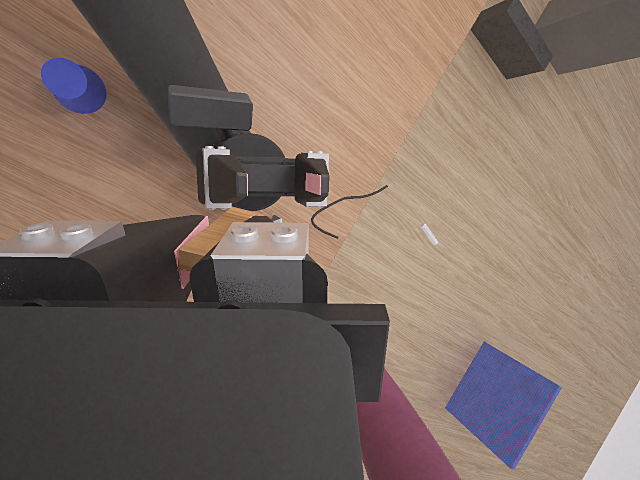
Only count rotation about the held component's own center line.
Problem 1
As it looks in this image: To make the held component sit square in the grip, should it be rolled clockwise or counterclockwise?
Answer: Counterclockwise
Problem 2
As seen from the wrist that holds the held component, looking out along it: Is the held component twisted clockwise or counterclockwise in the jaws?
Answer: Clockwise
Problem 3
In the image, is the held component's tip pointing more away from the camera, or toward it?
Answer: Away
